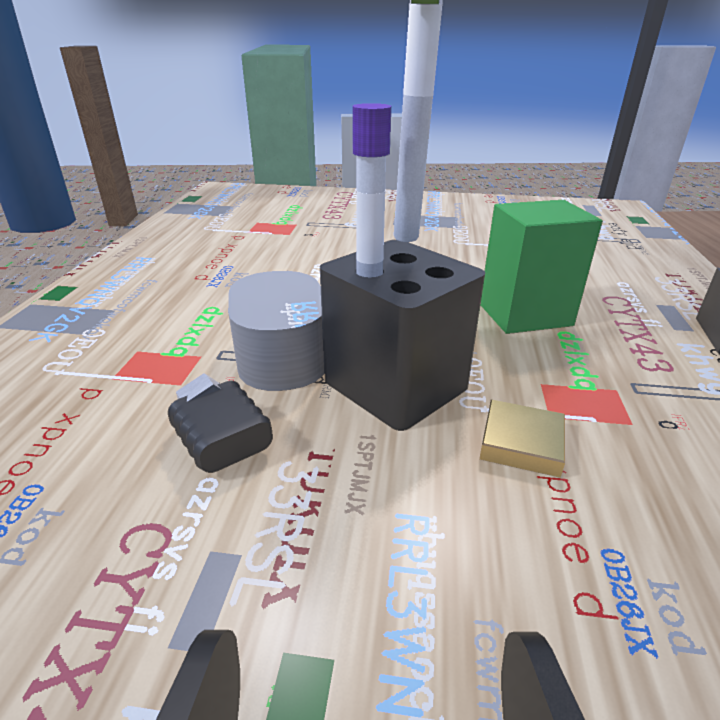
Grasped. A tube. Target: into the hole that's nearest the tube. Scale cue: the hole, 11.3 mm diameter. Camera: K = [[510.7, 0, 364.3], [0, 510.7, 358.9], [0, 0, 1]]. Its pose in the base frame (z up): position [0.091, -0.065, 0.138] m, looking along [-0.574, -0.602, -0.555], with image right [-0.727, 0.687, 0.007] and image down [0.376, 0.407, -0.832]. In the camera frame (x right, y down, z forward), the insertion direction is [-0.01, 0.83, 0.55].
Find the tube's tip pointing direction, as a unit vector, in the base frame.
[0.01, -0.03, -1.00]
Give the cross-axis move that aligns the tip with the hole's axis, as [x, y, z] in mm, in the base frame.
[1.6, 0.5, 0.0]
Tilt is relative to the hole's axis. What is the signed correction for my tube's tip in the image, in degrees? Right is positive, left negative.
2°
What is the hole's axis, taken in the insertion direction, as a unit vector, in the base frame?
[0.00, 0.00, -1.00]
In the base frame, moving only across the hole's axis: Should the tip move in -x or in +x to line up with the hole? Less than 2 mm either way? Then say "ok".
ok
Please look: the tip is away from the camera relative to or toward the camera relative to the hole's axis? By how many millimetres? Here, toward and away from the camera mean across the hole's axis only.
away, 1.5 mm
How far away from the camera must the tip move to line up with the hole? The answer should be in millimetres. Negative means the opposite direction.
-1.5
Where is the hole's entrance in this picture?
(403, 258)
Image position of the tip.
(406, 237)
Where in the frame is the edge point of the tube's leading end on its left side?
(394, 237)
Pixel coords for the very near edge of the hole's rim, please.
(403, 263)
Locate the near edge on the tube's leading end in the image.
(405, 242)
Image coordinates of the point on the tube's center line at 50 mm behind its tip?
(417, 100)
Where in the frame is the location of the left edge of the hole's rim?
(389, 257)
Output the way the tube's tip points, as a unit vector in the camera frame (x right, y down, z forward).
[-0.04, 0.83, 0.56]
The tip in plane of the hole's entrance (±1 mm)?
no
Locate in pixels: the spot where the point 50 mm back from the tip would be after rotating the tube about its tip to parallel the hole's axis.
(413, 100)
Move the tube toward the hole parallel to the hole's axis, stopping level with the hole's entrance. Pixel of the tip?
(405, 256)
